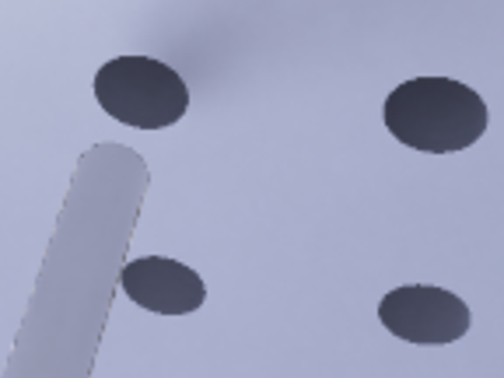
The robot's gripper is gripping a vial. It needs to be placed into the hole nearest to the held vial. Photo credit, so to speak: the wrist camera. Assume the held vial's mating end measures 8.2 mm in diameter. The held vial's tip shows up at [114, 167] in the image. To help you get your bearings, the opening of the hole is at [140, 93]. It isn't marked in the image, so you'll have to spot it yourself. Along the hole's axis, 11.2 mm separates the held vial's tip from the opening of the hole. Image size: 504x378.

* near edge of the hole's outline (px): [152, 58]
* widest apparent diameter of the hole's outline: 97 px
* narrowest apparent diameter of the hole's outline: 71 px
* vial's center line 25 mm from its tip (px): [58, 339]
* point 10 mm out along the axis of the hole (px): [120, 153]
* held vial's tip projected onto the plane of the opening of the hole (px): [137, 99]
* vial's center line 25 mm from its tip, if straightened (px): [55, 341]
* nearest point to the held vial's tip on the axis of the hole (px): [117, 161]
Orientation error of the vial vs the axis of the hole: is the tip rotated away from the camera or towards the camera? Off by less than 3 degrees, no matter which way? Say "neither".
neither
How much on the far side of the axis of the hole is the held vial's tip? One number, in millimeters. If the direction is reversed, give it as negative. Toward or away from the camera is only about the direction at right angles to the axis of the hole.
1.1
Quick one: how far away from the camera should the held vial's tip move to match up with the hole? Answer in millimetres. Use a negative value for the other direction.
-1.1
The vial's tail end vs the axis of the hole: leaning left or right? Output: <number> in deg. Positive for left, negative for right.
-0.4
